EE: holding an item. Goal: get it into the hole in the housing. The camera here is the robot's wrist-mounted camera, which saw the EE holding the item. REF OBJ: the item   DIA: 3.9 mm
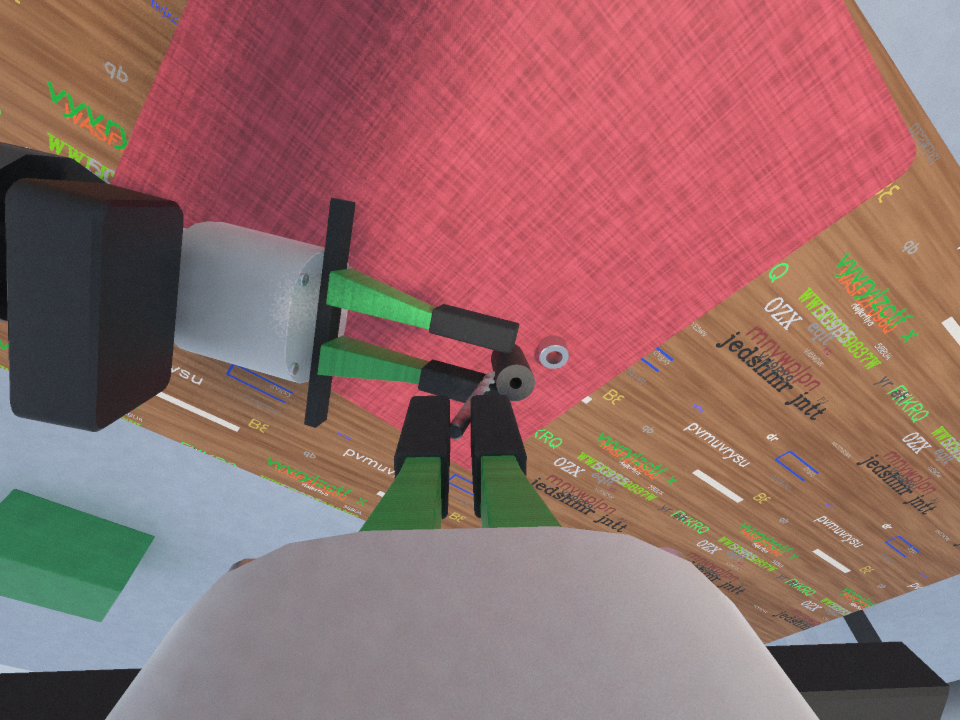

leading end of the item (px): [491, 376]
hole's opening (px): [515, 383]
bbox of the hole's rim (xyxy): [509, 377, 521, 388]
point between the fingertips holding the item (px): [460, 421]
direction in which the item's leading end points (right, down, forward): [0.18, -0.20, 0.96]
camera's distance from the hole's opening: 16.4 cm
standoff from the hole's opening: 0.9 mm
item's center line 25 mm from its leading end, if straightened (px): [497, 405]
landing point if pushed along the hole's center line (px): [491, 375]
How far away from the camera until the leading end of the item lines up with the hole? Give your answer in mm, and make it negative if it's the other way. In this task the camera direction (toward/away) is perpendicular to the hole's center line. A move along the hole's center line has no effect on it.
5.1
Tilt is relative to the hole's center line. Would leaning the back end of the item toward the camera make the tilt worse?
Yes
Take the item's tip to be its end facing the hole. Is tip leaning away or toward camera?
away
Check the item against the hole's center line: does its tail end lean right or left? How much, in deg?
11° left
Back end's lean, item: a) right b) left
b
